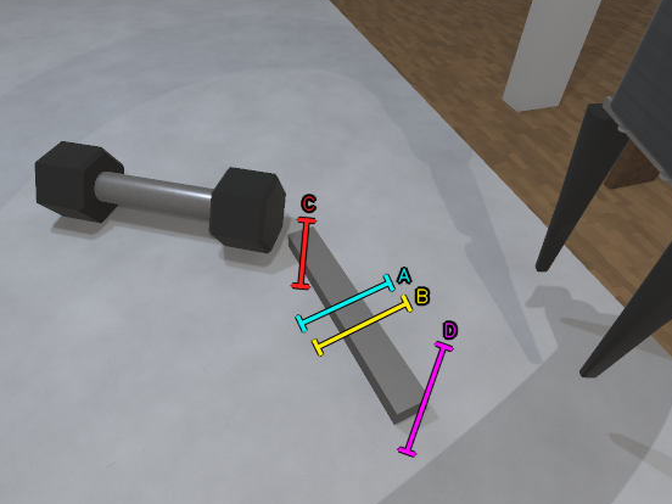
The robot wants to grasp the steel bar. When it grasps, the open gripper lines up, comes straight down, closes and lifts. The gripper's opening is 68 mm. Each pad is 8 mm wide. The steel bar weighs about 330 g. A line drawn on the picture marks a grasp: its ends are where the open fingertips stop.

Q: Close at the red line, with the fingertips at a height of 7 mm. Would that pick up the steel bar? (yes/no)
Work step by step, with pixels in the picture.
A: Open fingertips: [300, 286] and [306, 220]
Way in: clear.
The fingers overlap it by 6 mm from their tips.
They meet a corner or a slope.
That's too steep for friction to hold.
Answer: no
